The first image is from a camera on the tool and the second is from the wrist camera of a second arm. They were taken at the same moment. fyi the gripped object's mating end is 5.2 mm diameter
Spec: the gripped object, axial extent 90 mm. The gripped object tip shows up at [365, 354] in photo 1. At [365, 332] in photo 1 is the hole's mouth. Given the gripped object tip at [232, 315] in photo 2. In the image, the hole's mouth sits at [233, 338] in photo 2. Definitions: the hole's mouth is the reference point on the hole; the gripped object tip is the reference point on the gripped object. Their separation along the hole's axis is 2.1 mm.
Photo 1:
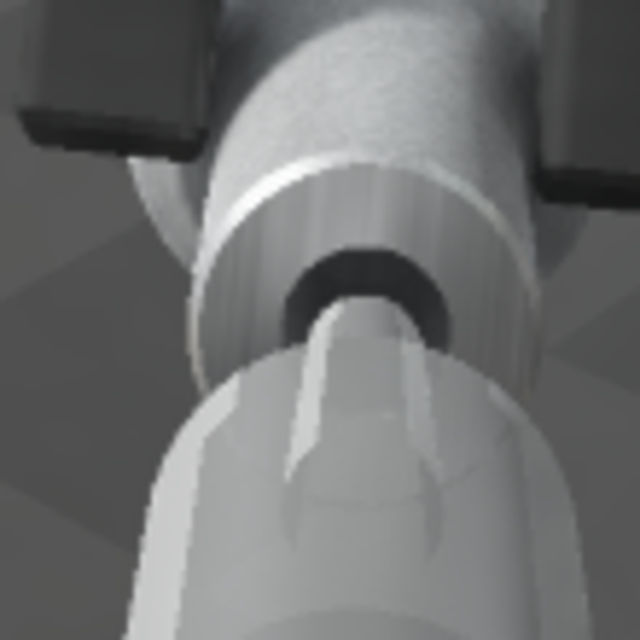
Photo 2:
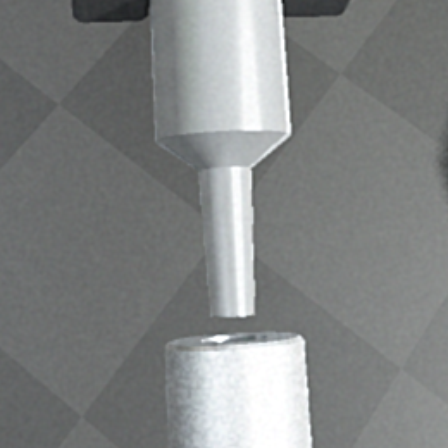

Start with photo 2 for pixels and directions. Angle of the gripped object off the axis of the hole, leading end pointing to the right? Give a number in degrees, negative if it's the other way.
0.0
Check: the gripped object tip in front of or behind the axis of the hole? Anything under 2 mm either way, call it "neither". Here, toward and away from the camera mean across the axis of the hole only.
neither
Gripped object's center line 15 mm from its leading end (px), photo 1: [361, 531]
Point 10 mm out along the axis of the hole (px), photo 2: [227, 230]
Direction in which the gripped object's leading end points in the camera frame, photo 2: [0.06, 0.97, -0.24]
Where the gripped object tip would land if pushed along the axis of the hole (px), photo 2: [233, 338]
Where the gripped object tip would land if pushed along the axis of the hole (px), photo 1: [365, 332]
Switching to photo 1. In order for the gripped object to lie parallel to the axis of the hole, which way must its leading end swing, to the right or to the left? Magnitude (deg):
0.0°
